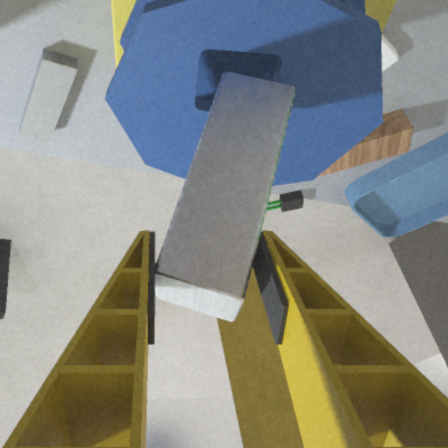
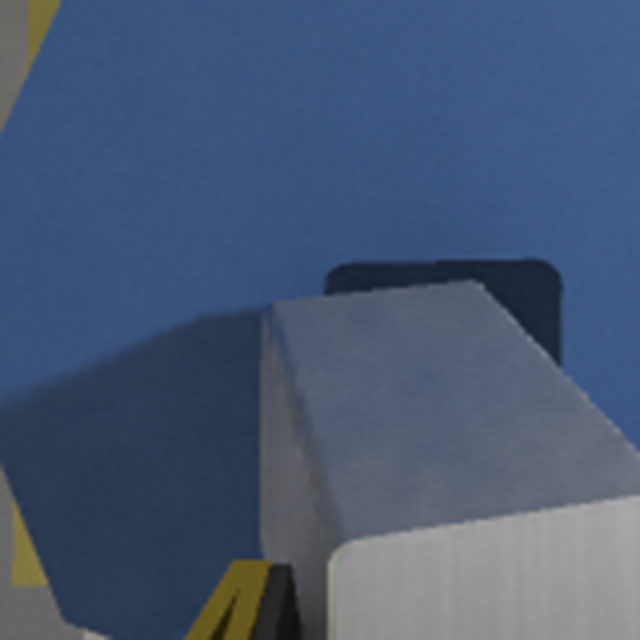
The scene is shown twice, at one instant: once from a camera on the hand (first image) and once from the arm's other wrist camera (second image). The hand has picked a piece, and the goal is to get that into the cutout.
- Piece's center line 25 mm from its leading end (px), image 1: (237, 158)

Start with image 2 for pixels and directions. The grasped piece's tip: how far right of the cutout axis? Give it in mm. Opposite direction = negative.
-7.0

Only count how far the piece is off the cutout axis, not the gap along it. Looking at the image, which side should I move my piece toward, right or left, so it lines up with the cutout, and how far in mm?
Right, 7.0 mm
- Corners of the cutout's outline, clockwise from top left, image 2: (319, 263), (563, 258), (559, 501), (314, 511)
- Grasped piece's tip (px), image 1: (254, 102)
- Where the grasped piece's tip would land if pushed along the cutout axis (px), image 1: (254, 87)

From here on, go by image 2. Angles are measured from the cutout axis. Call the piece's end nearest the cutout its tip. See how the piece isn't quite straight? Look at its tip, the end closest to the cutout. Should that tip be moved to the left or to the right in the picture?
Right

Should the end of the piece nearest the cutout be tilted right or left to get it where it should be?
right
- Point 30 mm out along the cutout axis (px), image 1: (234, 144)

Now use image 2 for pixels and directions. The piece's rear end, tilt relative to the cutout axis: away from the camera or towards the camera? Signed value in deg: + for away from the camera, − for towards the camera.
-10

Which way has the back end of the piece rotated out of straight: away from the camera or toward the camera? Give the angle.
Toward the camera, 10°
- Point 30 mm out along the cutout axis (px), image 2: (425, 512)
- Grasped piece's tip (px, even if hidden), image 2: (375, 406)
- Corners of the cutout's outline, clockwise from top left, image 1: (200, 48), (284, 54), (266, 116), (193, 110)
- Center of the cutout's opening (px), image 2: (440, 383)
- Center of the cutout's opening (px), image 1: (235, 84)
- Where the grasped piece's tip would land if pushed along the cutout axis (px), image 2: (381, 377)
